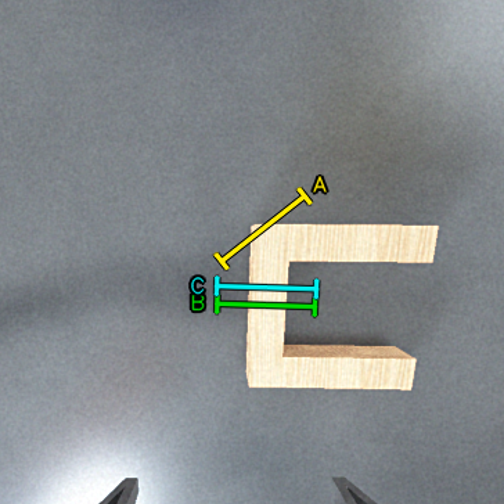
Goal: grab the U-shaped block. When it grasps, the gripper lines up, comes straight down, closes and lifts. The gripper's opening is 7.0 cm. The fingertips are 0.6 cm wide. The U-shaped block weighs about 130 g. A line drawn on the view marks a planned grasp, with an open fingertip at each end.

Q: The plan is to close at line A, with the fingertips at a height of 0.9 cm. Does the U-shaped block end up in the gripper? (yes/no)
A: no
